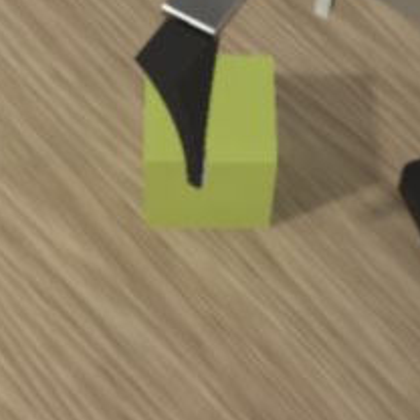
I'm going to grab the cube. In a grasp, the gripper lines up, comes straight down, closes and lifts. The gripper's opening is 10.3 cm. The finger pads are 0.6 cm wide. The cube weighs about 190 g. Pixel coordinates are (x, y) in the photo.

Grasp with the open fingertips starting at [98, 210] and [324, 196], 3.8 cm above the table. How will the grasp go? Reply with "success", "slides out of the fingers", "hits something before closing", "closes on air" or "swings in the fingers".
closes on air
